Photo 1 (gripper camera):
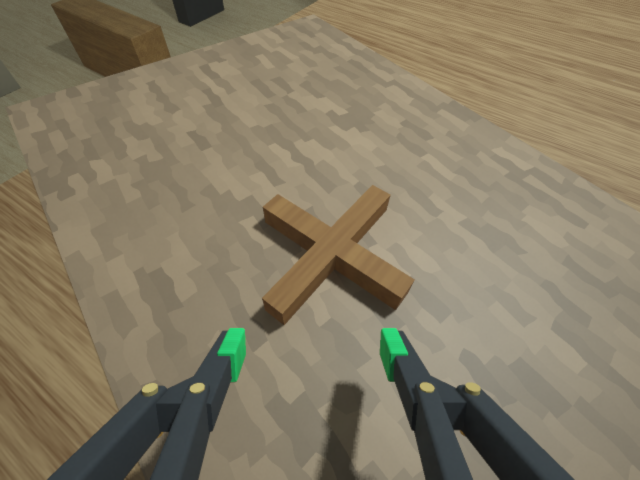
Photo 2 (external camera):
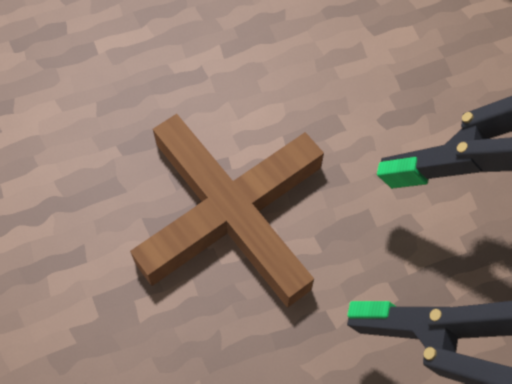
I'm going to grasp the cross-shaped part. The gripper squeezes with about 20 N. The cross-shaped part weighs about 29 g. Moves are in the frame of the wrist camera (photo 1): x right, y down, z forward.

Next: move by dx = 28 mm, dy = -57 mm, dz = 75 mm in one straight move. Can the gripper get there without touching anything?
No
